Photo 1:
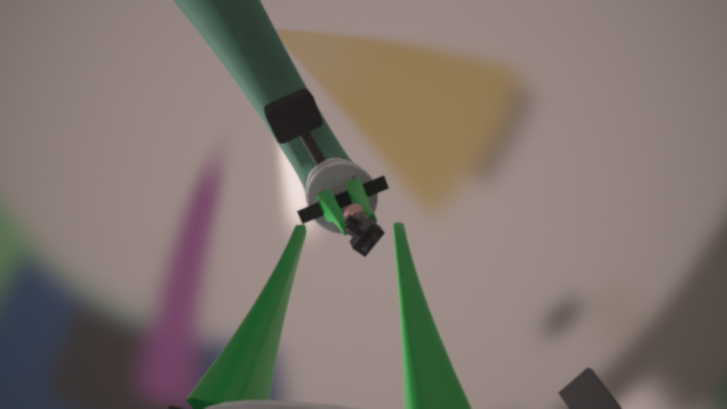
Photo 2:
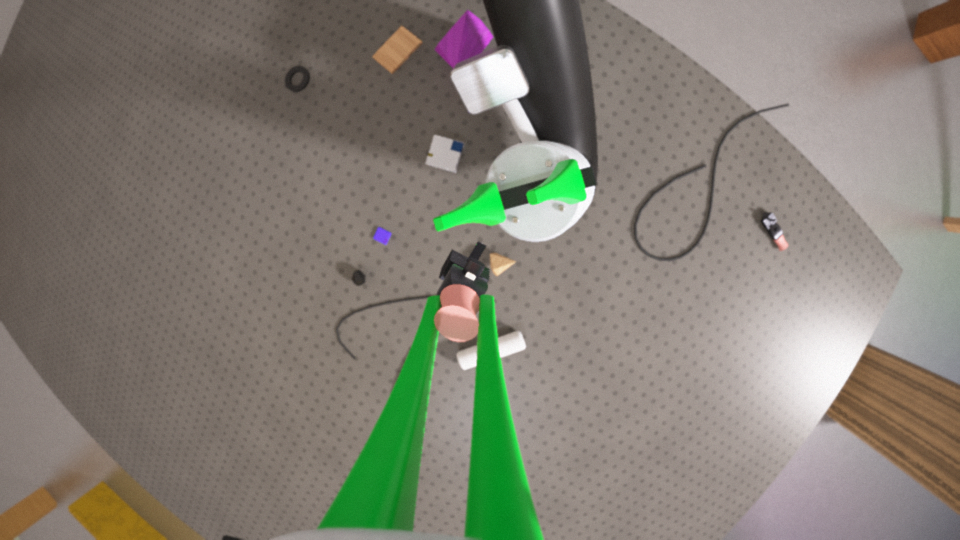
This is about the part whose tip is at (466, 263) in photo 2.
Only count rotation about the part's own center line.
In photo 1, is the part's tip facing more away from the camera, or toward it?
Toward
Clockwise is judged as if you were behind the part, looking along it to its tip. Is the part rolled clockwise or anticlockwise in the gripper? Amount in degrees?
31° clockwise
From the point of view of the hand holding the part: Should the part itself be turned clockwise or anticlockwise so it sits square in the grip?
Anticlockwise
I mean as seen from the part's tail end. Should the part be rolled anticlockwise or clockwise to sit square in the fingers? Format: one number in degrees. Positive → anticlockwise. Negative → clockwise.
31
